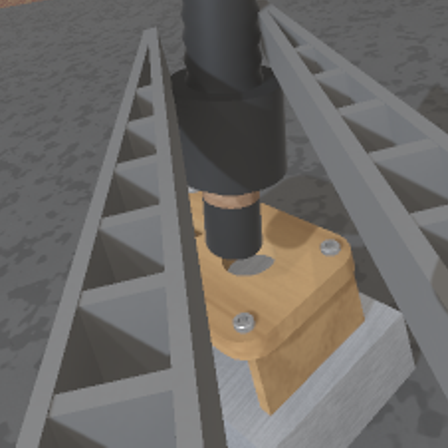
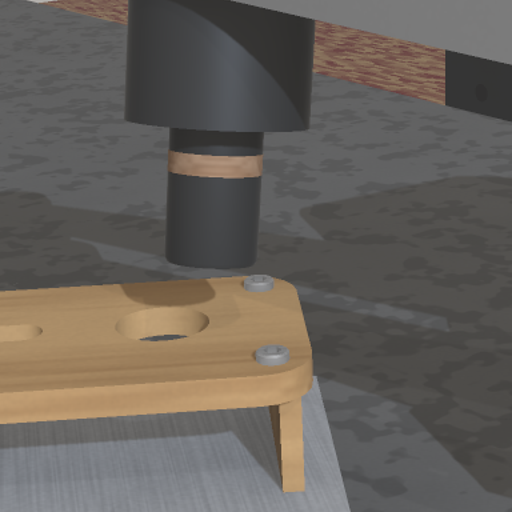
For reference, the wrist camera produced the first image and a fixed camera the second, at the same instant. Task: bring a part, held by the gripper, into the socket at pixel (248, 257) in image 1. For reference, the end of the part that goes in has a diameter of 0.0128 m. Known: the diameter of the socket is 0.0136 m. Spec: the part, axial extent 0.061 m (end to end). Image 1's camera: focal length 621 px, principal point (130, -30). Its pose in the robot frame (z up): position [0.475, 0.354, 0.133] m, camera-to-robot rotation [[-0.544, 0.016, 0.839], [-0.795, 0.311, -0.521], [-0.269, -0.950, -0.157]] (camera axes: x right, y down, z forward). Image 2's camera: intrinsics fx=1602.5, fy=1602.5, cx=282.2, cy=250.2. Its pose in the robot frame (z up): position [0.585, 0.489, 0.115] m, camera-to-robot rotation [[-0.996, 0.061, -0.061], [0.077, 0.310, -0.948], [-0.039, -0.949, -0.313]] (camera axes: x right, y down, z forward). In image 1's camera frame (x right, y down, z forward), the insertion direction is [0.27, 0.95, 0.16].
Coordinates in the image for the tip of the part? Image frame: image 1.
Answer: (234, 243)

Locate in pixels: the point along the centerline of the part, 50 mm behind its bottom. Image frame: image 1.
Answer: (220, 28)

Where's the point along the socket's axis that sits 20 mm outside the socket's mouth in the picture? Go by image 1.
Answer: (228, 183)

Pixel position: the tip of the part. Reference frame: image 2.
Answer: (210, 261)

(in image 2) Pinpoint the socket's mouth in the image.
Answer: (162, 323)

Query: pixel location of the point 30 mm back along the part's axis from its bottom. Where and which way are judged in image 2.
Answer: (220, 40)

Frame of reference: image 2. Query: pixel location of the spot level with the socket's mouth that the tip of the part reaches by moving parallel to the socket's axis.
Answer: (215, 341)

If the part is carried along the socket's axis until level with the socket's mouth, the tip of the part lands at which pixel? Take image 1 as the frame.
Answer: (246, 288)

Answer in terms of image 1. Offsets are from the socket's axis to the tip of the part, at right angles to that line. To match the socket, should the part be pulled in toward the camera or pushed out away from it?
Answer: Pushed out

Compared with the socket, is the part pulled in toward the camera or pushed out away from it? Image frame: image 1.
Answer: Pulled in

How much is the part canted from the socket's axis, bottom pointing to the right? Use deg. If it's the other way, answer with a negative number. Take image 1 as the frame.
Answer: -11

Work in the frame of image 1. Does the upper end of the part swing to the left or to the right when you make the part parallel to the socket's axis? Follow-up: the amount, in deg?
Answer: left, 11°

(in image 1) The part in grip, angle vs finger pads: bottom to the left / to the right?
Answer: left

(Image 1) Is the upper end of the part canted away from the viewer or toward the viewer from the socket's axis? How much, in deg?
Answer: 0°

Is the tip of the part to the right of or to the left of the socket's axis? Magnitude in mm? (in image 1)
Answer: left, 3 mm

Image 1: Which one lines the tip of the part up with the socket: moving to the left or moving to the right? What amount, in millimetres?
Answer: right, 3 mm
